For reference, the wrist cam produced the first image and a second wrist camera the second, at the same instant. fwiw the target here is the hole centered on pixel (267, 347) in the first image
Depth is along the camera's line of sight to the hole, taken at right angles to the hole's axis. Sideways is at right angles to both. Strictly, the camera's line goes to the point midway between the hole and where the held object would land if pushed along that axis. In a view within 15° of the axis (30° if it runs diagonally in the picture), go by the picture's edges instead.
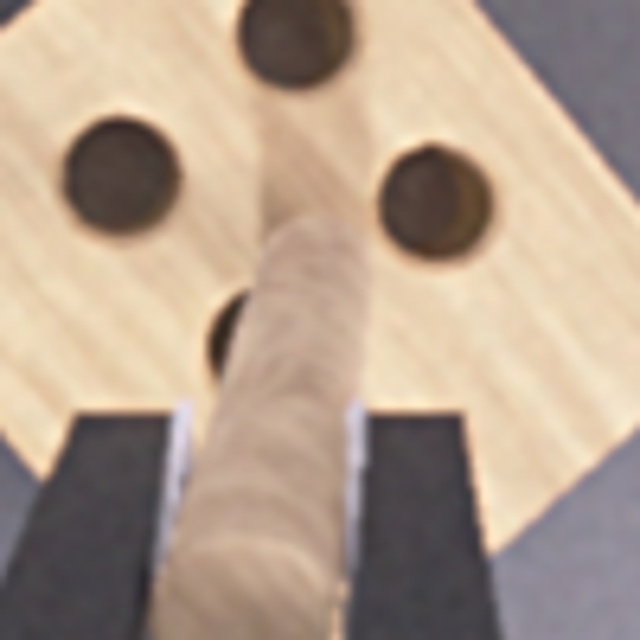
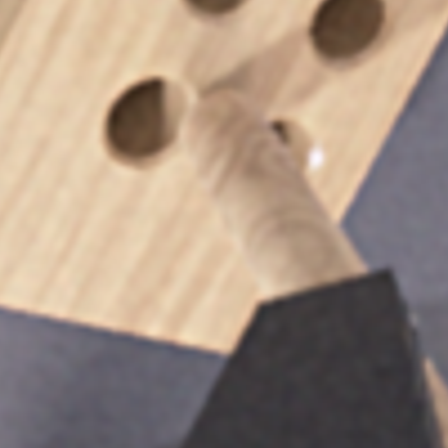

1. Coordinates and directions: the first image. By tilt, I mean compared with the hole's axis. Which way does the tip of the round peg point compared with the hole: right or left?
Right

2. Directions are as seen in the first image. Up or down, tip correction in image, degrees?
Down 10°

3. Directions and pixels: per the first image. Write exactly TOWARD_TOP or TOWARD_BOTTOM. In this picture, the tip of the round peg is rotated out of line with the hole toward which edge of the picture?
TOWARD_TOP

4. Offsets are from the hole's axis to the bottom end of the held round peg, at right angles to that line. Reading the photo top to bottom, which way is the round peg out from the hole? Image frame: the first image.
Toward the top

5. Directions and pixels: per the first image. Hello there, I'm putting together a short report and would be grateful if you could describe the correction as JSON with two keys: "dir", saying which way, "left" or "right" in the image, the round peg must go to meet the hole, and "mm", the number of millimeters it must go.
{"dir": "left", "mm": 3.2}
